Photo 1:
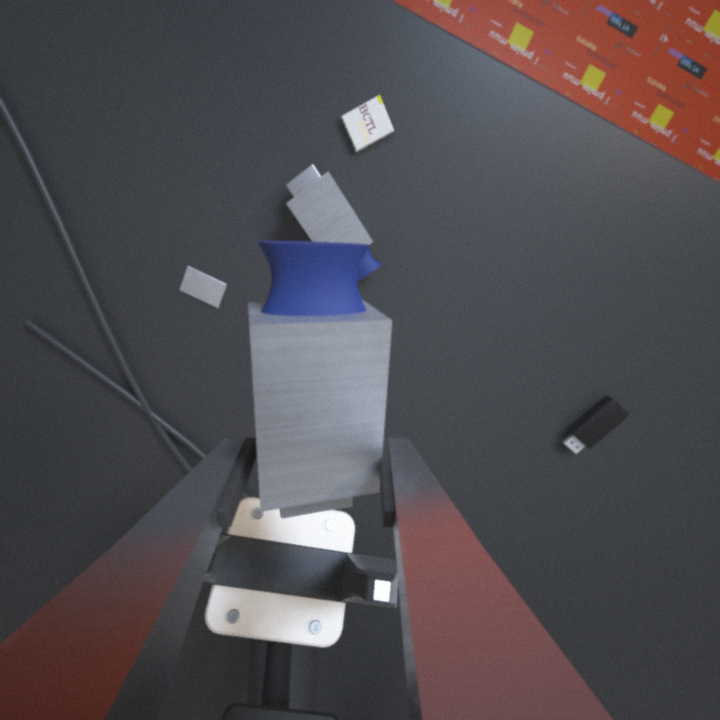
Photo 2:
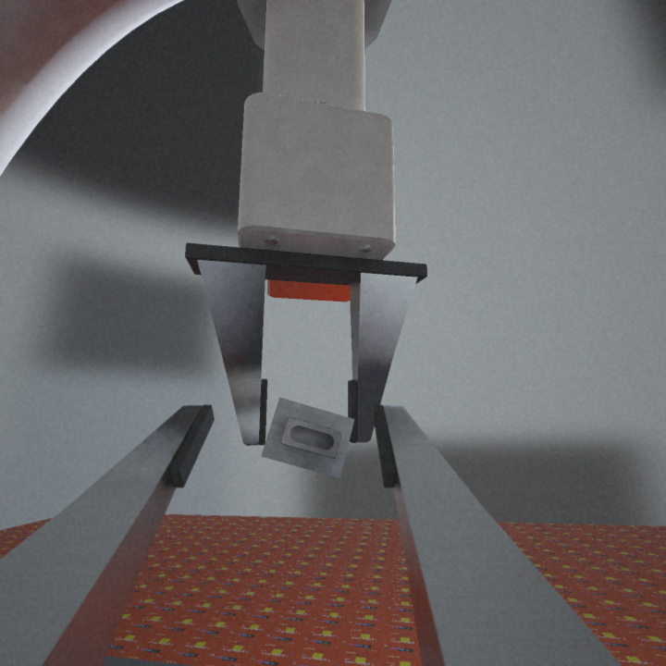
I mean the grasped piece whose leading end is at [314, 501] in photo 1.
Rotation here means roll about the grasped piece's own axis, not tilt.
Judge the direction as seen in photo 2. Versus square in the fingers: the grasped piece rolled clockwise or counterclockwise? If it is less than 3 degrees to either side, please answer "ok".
Clockwise
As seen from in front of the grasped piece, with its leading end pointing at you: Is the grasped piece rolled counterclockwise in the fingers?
No
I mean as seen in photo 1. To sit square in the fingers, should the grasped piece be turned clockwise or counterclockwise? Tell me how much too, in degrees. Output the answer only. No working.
Clockwise, 16 degrees
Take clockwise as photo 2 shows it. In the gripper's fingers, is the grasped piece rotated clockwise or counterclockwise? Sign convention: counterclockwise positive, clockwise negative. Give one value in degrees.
-16
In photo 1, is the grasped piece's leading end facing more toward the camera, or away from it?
Away
